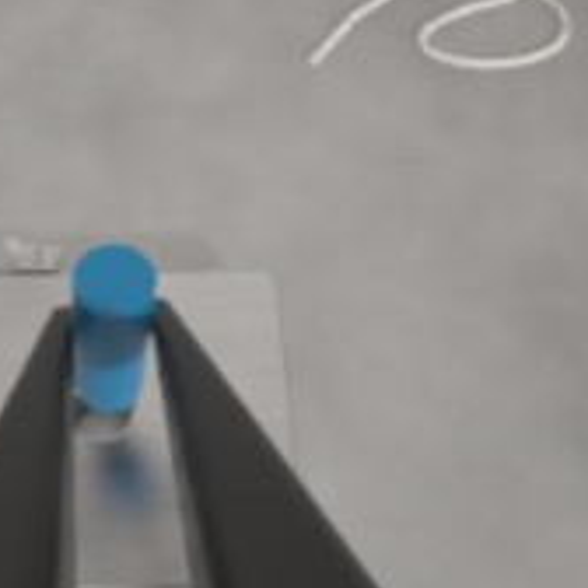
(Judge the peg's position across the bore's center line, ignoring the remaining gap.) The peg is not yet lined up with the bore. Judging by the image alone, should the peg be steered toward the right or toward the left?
Toward the left
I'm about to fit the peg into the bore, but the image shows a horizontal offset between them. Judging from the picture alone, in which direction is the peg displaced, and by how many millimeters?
Right, 2.6 mm.
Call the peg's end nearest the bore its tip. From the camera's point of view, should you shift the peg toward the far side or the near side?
The far side
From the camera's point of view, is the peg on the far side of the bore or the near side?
The near side
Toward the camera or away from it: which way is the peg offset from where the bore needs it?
Toward
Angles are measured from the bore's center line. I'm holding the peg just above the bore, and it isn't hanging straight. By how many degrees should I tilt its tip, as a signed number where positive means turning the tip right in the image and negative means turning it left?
4°
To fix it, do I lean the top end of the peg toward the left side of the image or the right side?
Left side
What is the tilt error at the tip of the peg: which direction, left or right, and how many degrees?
Left, 4°
